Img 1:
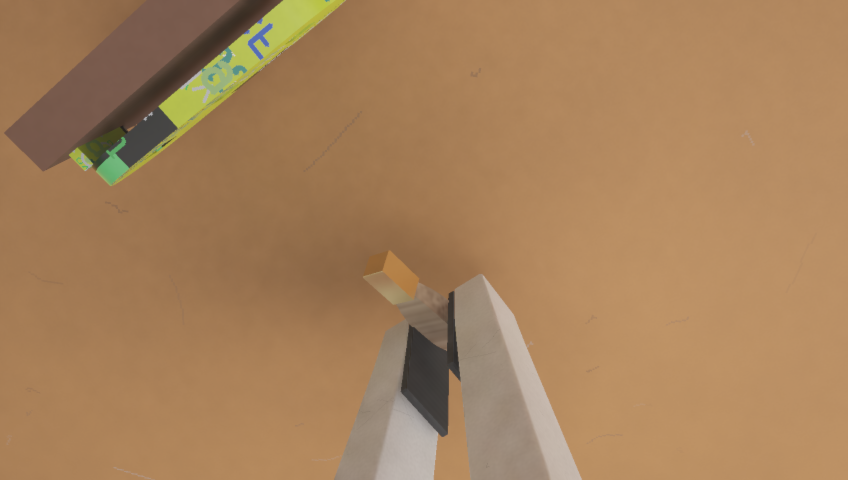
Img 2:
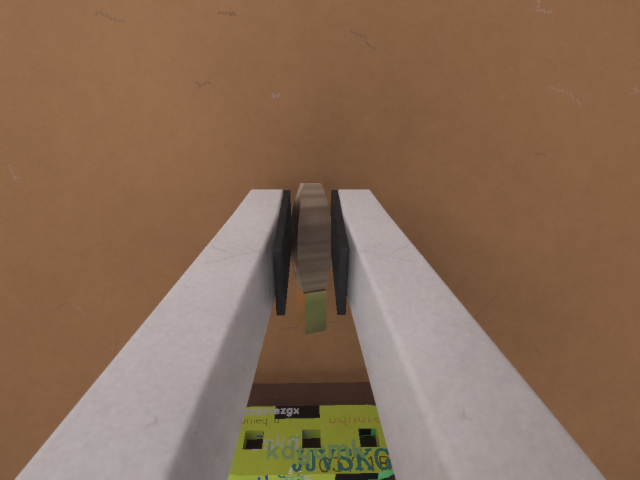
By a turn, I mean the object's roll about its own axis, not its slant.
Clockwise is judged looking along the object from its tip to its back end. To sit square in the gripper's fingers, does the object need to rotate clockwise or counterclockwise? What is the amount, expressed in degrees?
23° counterclockwise
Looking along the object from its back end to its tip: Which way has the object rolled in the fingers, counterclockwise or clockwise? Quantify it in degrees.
23° counterclockwise
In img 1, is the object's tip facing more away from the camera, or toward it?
Toward
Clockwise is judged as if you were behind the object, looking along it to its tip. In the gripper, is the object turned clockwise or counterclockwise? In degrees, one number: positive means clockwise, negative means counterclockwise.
-23
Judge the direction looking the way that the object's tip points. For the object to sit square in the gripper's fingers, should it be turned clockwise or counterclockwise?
Clockwise
